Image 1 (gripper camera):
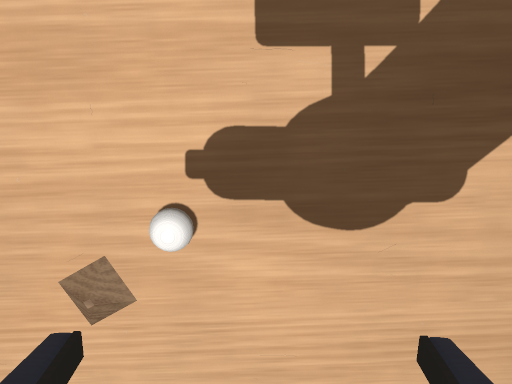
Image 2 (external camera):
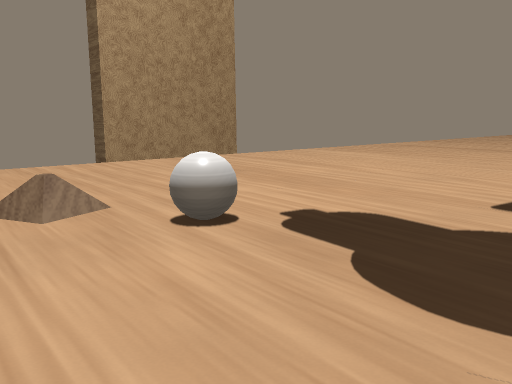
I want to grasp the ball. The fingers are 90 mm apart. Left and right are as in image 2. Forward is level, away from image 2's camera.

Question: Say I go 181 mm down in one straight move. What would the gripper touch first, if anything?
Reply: Nothing
